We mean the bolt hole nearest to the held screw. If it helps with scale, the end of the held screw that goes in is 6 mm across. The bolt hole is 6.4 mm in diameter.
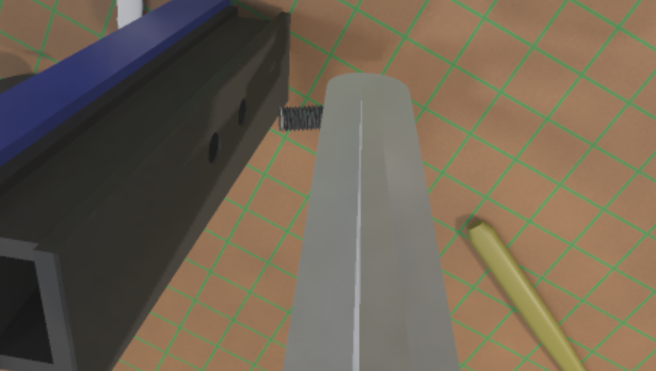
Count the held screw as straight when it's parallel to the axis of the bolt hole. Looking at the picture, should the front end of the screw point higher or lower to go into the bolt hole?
higher

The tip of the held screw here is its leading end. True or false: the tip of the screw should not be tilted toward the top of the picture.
False

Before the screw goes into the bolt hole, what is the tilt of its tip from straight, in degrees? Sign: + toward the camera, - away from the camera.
+18.8°

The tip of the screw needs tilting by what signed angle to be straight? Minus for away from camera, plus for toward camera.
-18.8°

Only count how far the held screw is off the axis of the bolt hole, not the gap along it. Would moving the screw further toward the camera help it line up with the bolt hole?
No
